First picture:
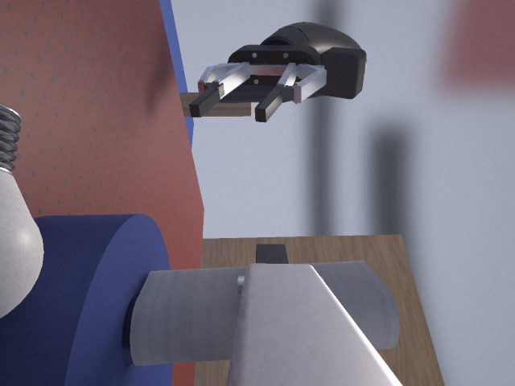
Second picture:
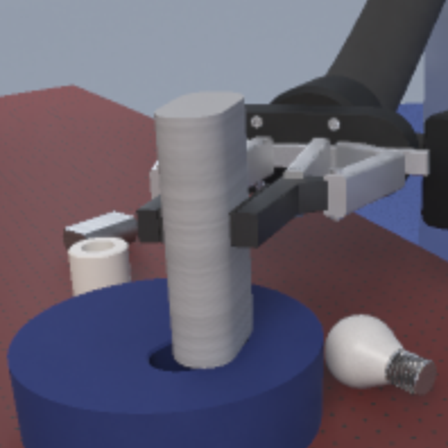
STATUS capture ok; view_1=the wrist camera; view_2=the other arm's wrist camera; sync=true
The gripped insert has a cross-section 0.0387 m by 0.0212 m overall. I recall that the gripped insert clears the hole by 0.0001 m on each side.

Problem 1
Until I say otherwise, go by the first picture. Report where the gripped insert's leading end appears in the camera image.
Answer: (146, 313)
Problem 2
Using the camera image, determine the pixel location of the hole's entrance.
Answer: (142, 324)
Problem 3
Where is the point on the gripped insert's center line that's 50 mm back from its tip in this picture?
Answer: (287, 305)
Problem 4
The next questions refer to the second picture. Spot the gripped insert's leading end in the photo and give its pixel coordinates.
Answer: (213, 340)
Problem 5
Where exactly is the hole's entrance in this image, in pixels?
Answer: (198, 346)
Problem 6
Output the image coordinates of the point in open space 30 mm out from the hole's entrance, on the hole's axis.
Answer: (193, 264)
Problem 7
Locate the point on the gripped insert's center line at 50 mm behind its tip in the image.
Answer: (206, 201)
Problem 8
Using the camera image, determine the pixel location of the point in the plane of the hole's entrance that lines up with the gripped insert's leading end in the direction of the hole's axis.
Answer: (214, 346)
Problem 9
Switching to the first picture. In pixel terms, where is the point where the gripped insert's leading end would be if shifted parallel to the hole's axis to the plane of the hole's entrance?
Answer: (139, 313)
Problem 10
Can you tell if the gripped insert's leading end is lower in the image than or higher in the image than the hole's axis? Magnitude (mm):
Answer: higher, 4 mm
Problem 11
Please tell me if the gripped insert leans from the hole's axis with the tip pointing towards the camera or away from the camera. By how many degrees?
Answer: towards, 1°
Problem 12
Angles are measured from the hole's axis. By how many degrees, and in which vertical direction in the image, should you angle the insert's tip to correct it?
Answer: 2° up
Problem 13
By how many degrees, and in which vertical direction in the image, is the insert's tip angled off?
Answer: 2° down
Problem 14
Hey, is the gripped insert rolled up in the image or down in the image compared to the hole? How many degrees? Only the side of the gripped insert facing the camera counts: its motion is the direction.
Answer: down, 23°
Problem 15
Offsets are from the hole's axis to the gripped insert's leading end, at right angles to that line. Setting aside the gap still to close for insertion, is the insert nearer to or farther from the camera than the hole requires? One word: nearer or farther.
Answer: nearer
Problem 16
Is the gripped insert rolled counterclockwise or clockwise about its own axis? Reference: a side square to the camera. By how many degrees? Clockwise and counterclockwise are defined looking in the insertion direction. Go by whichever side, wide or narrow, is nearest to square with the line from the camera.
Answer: counterclockwise, 33°
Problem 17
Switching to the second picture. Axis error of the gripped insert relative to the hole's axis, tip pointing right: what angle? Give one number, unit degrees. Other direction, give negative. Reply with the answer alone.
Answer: 0
